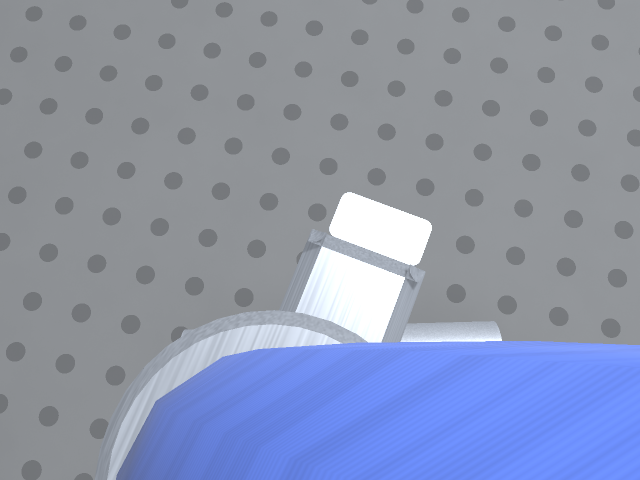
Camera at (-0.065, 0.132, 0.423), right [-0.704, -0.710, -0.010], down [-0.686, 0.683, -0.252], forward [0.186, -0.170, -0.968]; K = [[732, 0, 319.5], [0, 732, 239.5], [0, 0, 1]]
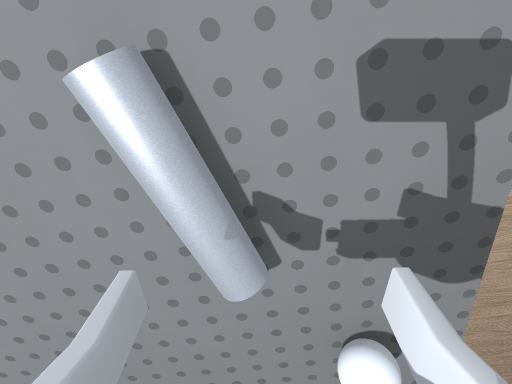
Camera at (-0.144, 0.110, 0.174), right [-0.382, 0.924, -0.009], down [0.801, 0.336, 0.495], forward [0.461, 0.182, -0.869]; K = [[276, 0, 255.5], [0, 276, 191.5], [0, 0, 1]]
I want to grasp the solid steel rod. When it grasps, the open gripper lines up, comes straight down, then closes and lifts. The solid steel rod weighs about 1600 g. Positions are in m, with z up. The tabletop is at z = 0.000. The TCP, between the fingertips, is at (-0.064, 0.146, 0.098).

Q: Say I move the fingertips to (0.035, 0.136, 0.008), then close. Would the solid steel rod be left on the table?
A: Yes

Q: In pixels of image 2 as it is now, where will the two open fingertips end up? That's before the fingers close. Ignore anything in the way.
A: (147, 275) and (262, 274)
